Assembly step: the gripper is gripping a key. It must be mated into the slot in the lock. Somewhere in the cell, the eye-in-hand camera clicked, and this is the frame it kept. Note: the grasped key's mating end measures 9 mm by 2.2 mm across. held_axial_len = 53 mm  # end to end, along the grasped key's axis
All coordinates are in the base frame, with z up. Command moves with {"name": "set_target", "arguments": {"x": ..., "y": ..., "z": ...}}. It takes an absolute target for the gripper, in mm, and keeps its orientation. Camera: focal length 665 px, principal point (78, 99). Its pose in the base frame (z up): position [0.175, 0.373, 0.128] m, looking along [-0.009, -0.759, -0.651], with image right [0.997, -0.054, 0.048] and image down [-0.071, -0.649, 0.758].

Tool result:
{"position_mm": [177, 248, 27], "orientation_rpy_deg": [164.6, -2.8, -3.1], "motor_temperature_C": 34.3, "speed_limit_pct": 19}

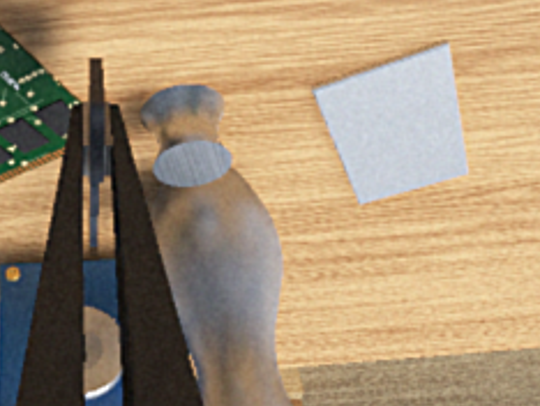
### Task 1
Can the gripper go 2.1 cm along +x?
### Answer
{"name": "set_target", "arguments": {"x": 198, "y": 248, "z": 27}}
